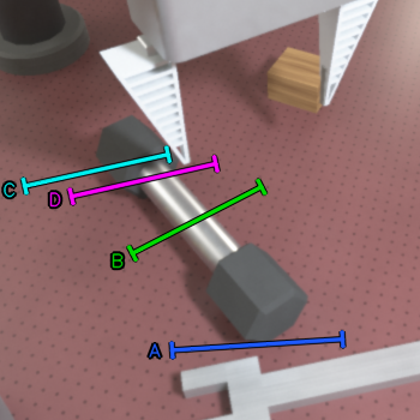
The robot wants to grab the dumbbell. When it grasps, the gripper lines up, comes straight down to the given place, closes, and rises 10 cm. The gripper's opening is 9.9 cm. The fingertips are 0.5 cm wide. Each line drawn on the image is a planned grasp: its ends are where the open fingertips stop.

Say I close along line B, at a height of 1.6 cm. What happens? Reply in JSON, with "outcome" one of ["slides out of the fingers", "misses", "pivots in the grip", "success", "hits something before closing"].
{"outcome": "success"}
